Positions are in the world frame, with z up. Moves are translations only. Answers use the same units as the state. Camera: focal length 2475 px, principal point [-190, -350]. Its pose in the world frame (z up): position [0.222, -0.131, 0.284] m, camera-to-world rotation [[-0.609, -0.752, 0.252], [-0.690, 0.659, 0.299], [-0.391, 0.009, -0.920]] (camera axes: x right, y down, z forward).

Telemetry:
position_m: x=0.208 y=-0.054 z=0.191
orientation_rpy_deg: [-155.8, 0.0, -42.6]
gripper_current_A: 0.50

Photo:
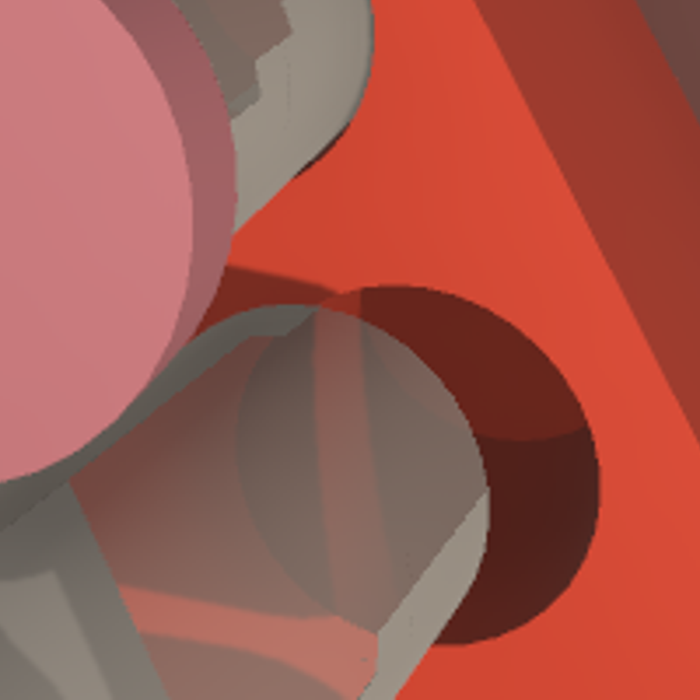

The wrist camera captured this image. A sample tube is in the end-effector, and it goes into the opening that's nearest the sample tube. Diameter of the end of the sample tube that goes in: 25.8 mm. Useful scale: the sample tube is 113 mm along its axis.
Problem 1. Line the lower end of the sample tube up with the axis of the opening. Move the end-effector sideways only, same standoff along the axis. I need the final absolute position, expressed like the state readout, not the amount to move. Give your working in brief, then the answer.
Now at x=0.208 y=-0.054 z=0.191
Move by x=-0.004 y=-0.005 z=0.000
x: 0.208 - 0.004 = 0.204
y: -0.054 - 0.005 = -0.059
z: 0.191 + 0.000 = 0.191
=> x=0.204 y=-0.059 z=0.191
